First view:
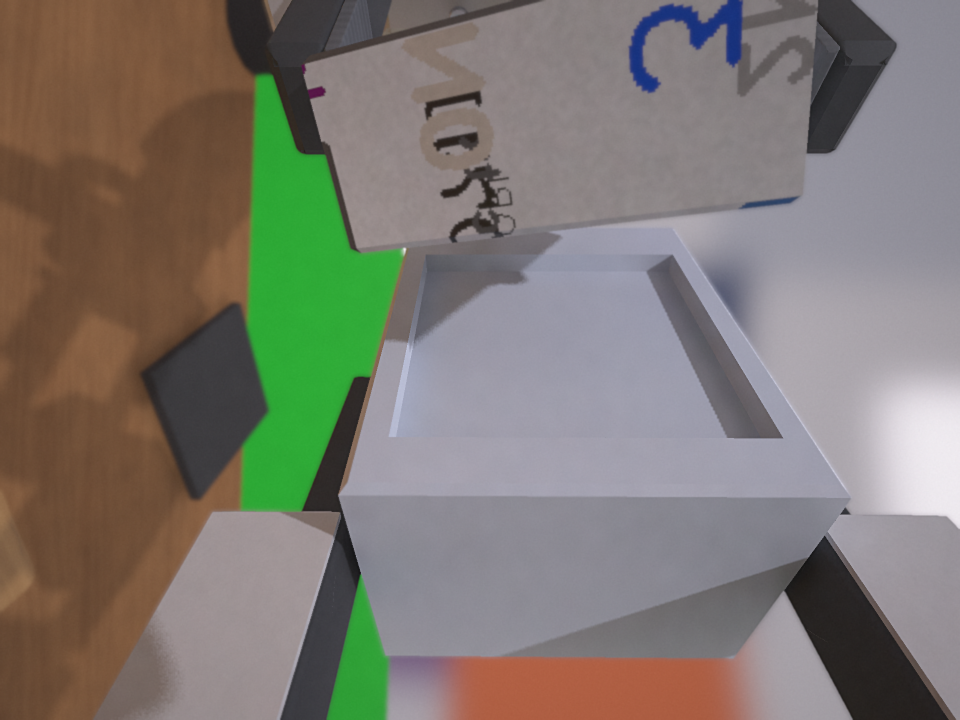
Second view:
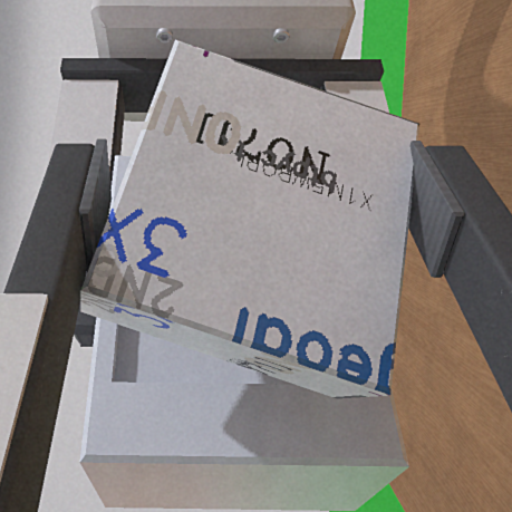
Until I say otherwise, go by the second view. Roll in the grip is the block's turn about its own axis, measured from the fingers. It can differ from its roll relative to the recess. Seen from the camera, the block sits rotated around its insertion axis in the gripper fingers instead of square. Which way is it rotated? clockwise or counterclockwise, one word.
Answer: clockwise

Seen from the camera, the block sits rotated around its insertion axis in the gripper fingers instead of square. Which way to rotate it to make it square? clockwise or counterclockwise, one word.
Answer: counterclockwise

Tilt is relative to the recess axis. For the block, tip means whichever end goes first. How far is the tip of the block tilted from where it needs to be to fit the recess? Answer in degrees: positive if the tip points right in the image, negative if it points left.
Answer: -12°

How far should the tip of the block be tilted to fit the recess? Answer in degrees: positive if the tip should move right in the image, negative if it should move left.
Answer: +12°

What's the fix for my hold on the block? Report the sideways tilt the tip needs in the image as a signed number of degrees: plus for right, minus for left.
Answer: 12°

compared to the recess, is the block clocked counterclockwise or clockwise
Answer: clockwise

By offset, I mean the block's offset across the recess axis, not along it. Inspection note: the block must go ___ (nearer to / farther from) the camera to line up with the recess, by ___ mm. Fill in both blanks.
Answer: Farther from, 3 mm

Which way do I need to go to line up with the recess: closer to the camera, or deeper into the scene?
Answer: Deeper into the scene.

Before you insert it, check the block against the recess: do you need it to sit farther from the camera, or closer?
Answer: Farther

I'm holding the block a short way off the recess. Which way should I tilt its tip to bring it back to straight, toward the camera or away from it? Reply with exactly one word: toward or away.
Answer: toward
